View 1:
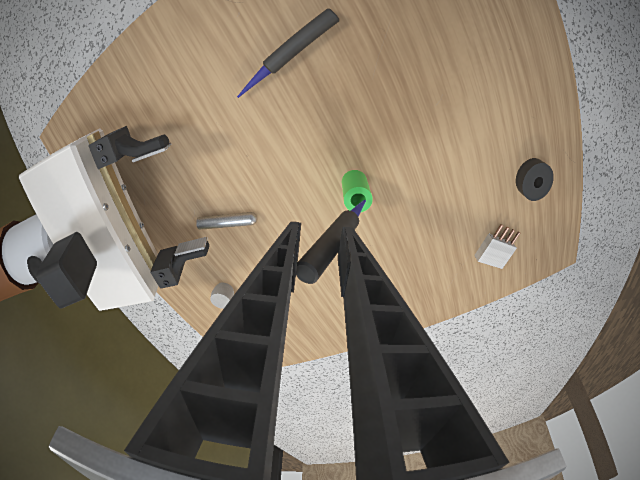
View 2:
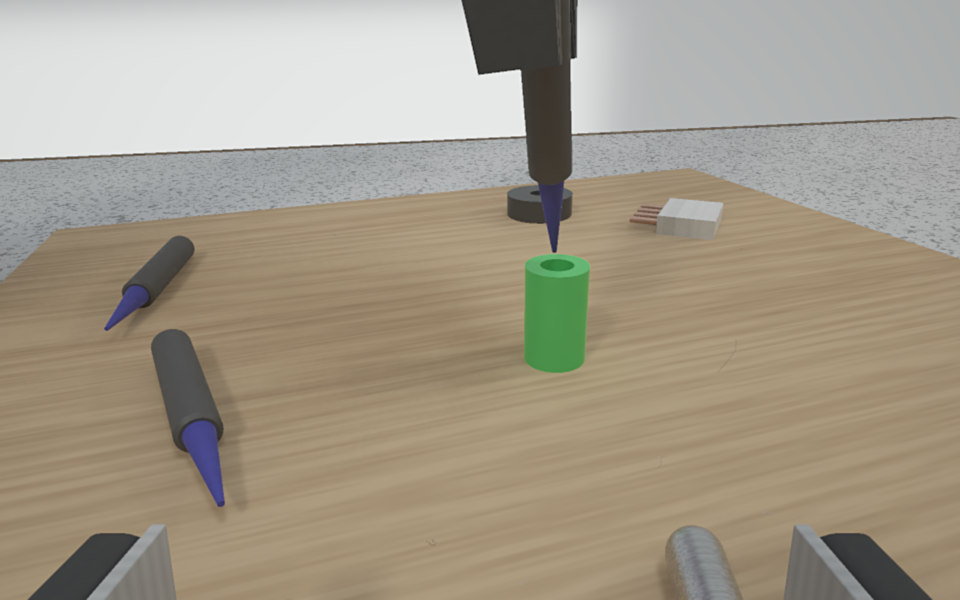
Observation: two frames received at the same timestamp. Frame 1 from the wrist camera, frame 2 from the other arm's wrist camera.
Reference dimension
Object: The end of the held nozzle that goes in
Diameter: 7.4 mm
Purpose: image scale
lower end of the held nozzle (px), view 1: (364, 200)
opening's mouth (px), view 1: (358, 200)
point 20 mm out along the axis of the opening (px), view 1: (361, 215)
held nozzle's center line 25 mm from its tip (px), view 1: (351, 217)
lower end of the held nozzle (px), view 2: (554, 251)
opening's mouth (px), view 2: (557, 265)
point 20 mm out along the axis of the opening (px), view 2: (559, 195)
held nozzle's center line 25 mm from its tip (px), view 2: (550, 180)
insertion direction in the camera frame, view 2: [0.02, 0.91, 0.41]
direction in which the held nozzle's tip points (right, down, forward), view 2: [0.12, 0.67, 0.73]
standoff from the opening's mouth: 3 mm
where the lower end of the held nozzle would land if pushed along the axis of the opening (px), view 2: (554, 260)
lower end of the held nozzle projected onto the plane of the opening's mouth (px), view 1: (364, 198)
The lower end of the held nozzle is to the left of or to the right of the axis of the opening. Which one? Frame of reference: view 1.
right
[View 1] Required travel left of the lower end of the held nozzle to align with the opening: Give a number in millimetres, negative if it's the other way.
4
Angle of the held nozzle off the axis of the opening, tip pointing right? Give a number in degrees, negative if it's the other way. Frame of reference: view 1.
22
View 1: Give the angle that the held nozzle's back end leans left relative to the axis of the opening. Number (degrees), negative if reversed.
22
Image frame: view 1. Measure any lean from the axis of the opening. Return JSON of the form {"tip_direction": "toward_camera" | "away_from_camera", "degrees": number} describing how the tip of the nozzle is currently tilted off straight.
{"tip_direction": "away_from_camera", "degrees": 9}
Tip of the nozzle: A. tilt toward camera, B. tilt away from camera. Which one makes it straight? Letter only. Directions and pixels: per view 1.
A
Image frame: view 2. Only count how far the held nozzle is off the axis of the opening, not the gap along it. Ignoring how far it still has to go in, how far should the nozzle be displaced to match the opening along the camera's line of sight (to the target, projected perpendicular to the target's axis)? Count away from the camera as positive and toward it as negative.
-4 mm
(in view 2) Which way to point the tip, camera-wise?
Toward the camera.
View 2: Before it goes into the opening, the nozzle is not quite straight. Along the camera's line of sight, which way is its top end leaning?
Toward the camera
